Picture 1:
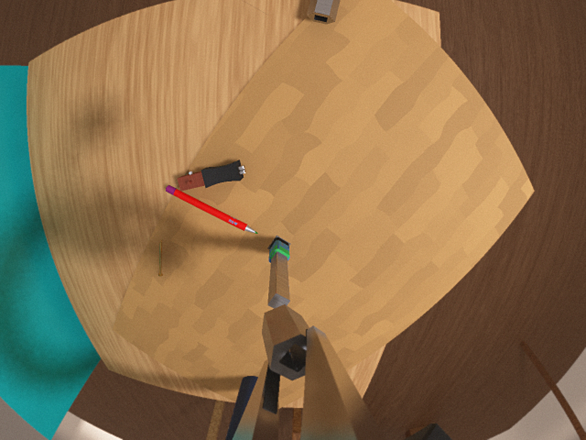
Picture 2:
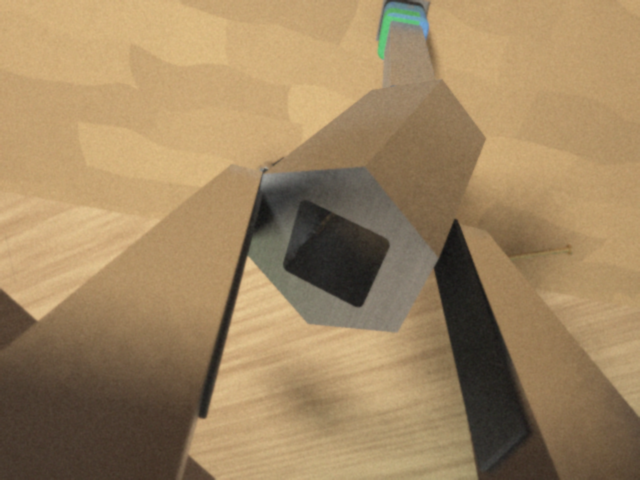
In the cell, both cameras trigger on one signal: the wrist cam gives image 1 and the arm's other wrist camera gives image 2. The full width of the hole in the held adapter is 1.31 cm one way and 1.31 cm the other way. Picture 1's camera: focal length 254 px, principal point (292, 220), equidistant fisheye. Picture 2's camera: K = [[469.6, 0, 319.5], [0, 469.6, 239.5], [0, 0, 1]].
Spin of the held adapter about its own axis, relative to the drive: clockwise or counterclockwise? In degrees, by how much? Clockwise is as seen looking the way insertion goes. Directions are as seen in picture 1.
Clockwise, 7 deg
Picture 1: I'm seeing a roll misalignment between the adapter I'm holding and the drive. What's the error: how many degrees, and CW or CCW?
7° CW
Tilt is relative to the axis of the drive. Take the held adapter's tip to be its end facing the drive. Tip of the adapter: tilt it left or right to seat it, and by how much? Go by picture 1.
Right by 9°
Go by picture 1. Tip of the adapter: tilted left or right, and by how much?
Left by 9°
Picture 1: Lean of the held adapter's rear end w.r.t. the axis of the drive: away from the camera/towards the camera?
Towards
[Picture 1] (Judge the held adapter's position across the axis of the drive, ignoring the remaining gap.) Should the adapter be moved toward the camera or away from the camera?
toward the camera
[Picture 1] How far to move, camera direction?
1 mm toward the camera.
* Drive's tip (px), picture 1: (278, 302)
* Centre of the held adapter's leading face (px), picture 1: (281, 323)
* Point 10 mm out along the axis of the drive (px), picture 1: (278, 310)
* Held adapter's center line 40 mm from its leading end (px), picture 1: (294, 353)
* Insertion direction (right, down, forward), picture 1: [-0.05, -0.26, 0.97]
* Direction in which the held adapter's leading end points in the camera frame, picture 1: [-0.21, -0.01, 0.98]
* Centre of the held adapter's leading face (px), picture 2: (414, 144)
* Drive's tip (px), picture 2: (409, 113)
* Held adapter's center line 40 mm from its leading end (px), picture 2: (346, 236)
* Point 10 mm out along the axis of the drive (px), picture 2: (410, 128)
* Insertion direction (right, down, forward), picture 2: [0.12, -0.57, 0.81]
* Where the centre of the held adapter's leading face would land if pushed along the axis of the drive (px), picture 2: (410, 105)
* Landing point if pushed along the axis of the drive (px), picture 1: (281, 304)
